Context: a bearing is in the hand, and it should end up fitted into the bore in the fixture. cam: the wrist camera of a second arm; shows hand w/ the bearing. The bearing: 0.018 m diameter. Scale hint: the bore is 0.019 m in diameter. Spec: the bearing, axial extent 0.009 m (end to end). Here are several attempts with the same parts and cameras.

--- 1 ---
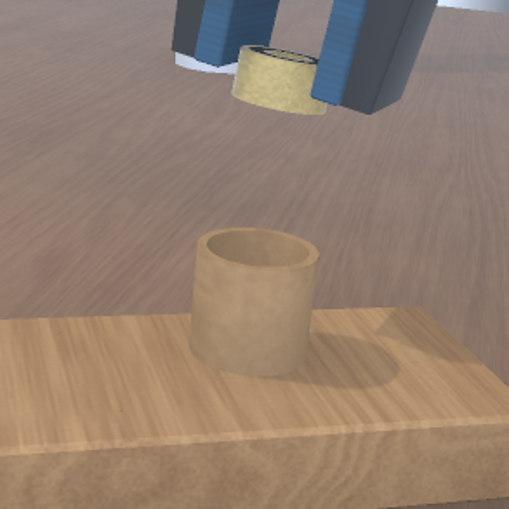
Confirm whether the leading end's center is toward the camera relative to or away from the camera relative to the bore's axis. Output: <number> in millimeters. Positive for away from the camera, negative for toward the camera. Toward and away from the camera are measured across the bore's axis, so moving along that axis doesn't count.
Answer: 13.9
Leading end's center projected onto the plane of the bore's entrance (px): [265, 224]
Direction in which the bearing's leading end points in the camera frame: [-0.19, 0.94, 0.30]

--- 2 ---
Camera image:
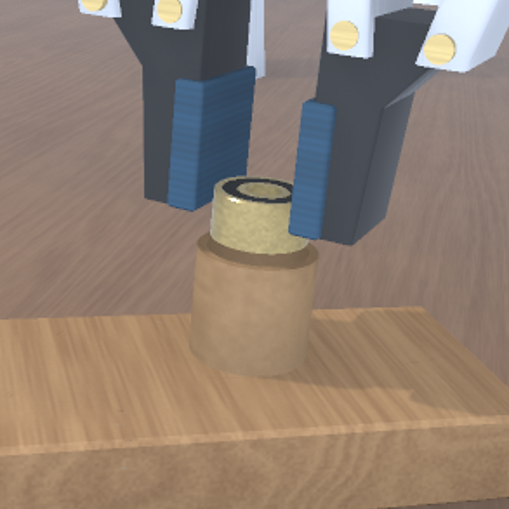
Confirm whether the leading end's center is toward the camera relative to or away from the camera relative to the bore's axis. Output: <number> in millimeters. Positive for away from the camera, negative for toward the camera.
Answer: 0.0
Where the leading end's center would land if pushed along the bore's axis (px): [257, 247]
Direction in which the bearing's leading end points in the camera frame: [-0.08, 0.93, 0.35]

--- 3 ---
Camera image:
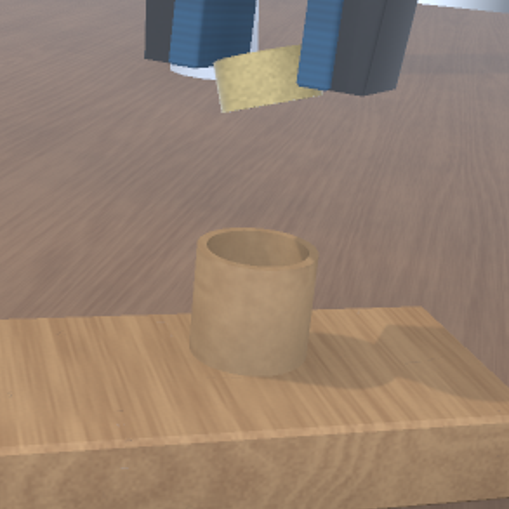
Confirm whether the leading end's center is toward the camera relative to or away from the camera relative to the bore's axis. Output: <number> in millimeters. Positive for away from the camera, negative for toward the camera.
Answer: -0.2
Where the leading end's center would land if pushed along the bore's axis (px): [257, 248]
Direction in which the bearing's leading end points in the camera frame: [0.17, 0.98, 0.13]

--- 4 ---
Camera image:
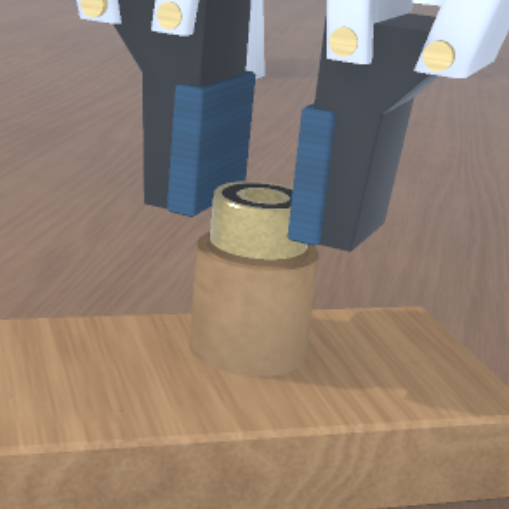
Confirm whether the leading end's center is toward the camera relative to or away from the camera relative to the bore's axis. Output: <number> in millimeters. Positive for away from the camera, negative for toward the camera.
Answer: 0.0
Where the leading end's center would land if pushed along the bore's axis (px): [257, 247]
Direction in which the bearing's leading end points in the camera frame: [-0.08, 0.93, 0.35]

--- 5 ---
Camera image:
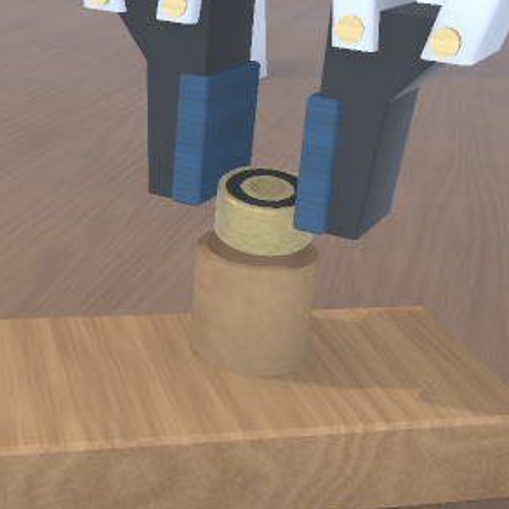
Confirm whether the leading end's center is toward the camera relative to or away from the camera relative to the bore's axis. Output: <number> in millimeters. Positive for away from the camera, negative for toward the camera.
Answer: 1.6
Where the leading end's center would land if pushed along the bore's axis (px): [261, 245]
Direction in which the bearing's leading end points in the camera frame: [-0.07, 0.85, 0.52]

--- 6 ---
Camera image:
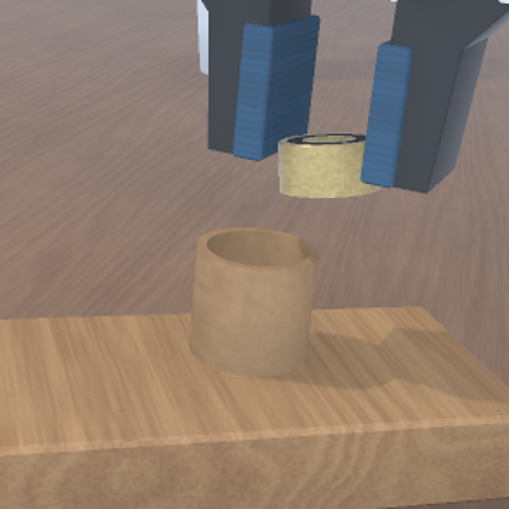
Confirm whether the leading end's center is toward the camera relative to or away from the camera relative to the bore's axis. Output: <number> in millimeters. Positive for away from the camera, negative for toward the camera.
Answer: -0.5
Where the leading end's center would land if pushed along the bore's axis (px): [321, 256]
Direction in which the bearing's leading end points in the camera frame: [0.05, 0.97, 0.22]

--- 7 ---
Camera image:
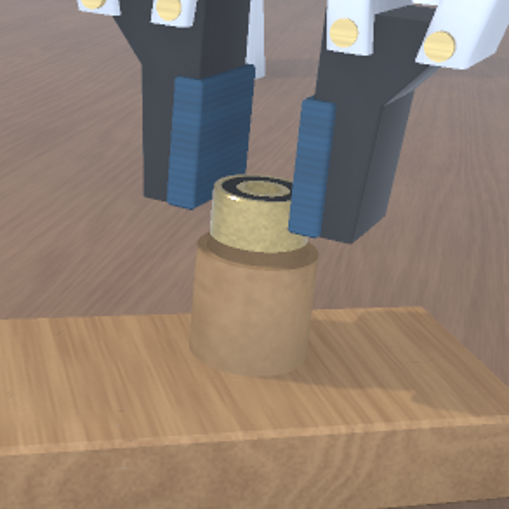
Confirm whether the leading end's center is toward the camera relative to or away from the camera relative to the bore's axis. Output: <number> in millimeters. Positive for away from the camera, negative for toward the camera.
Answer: -0.3
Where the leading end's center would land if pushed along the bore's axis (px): [257, 248]
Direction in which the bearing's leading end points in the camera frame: [-0.08, 0.93, 0.35]

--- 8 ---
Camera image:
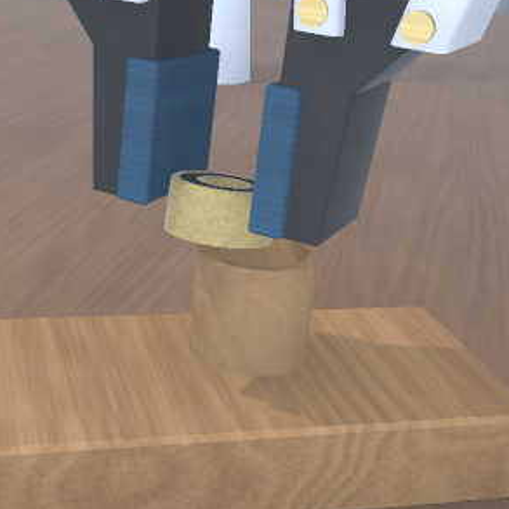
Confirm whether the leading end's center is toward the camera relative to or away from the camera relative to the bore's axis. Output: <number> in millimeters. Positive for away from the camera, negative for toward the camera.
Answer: -16.5
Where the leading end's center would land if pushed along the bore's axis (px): [214, 277]
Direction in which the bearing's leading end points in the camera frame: [-0.14, 0.96, 0.23]
